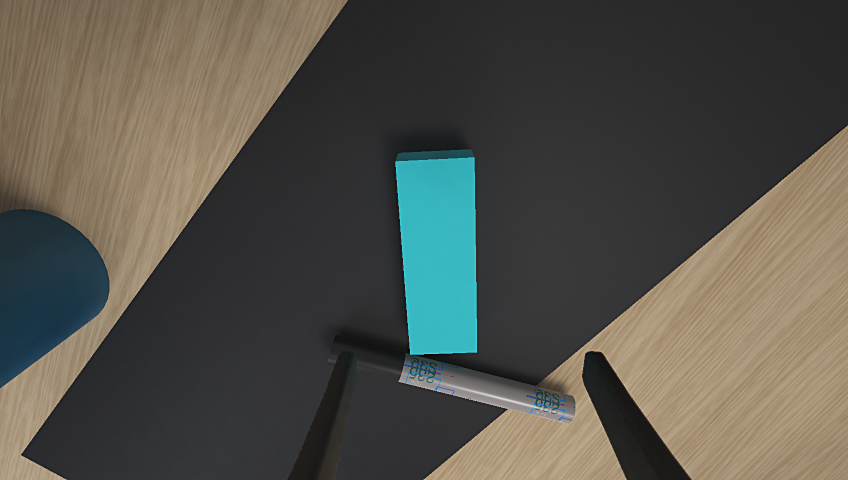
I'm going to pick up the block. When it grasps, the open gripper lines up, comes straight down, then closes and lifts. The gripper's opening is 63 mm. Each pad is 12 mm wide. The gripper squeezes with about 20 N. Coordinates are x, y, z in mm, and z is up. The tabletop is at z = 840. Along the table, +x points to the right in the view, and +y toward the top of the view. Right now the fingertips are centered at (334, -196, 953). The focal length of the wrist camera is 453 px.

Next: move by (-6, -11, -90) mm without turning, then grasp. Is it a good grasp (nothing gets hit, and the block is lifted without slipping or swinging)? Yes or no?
No

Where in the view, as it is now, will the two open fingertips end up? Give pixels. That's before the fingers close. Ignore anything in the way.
(374, 266) and (508, 266)
